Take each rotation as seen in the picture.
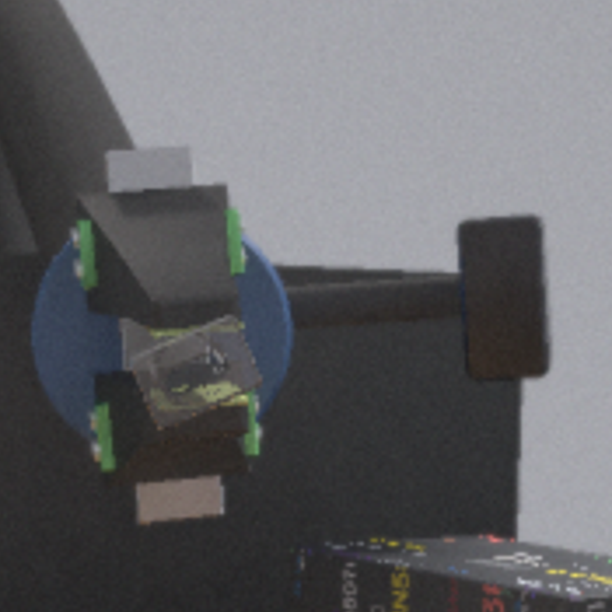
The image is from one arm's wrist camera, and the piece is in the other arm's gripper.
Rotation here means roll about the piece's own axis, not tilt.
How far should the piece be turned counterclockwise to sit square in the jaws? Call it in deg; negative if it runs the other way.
-18
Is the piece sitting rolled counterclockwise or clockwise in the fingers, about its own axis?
Counterclockwise
